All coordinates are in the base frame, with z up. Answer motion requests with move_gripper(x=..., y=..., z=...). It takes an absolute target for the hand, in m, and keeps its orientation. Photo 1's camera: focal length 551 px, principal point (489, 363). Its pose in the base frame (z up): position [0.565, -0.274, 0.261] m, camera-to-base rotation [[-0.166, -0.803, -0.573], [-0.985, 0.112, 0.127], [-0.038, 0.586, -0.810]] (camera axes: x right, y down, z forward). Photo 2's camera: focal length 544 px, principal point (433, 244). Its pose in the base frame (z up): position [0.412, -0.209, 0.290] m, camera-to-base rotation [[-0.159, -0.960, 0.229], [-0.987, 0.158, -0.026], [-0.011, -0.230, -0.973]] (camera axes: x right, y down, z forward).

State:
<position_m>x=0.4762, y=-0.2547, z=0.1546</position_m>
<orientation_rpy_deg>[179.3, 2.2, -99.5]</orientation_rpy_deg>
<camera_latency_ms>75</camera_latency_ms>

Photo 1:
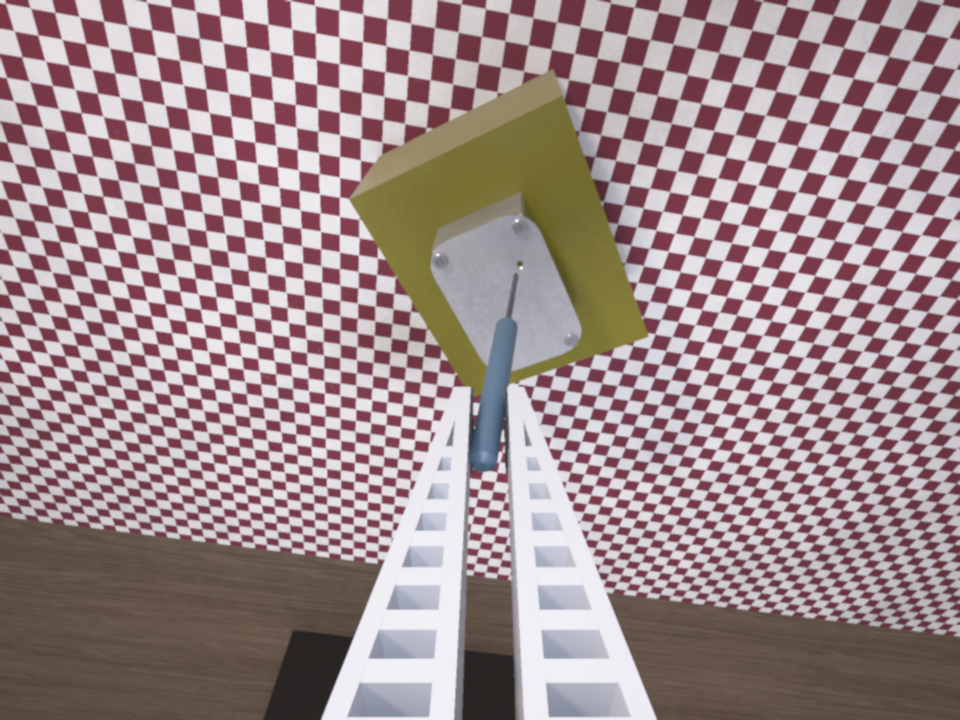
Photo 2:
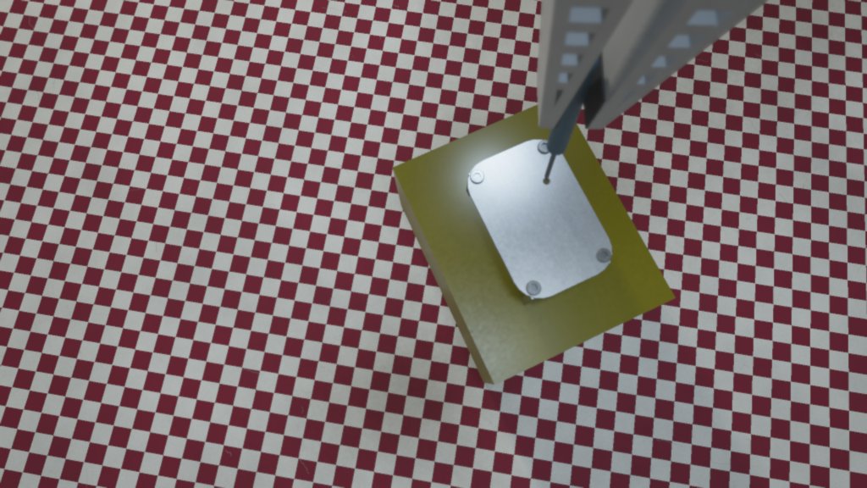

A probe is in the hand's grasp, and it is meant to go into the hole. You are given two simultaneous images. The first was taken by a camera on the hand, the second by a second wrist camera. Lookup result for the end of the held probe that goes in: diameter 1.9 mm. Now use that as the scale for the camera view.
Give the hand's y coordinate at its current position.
-0.2547 m
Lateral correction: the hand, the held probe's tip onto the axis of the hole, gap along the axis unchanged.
move_gripper(x=0.4767, y=-0.2560, z=0.1546)
